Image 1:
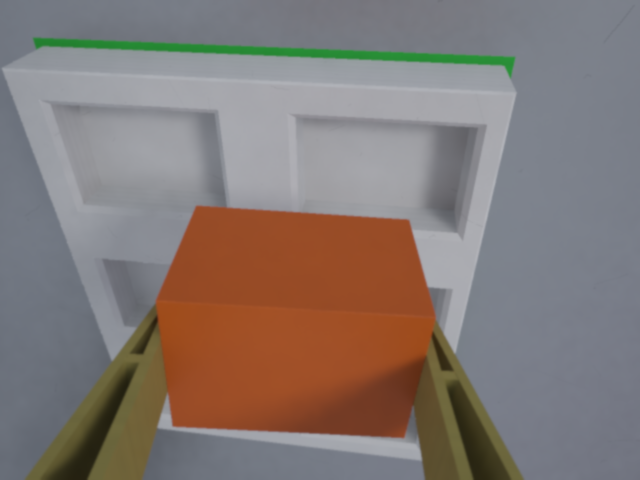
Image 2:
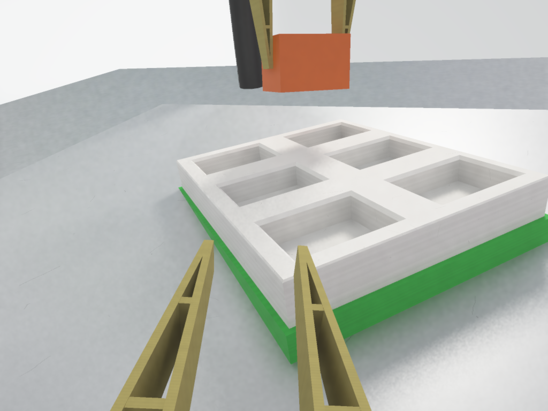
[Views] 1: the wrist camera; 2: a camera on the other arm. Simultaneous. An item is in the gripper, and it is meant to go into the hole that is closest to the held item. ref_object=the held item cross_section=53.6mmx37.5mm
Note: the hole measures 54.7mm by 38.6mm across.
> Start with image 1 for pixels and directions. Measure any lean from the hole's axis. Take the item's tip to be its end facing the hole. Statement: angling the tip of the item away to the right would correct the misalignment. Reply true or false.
true
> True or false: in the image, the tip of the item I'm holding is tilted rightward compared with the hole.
False
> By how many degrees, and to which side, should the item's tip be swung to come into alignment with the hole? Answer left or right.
7 degrees, right
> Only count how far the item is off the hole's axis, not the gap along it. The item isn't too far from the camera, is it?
Yes, it is.
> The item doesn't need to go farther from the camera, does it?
No, it doesn't.
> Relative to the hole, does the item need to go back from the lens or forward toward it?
Forward toward the lens, 9.2 mm.
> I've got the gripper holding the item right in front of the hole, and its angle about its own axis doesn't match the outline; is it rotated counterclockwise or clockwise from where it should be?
It's rotated 4° clockwise from where it should be.
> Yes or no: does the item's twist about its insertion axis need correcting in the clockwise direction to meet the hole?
No
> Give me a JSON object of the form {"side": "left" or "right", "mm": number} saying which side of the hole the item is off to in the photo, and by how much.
{"side": "left", "mm": 18.8}
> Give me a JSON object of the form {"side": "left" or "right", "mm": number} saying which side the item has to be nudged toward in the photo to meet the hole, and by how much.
{"side": "right", "mm": 18.8}
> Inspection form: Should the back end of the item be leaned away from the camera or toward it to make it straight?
The back end should be leaned 5° away from the camera.
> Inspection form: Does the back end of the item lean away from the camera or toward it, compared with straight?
The back end leans 5° toward the camera.
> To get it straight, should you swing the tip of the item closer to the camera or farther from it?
closer
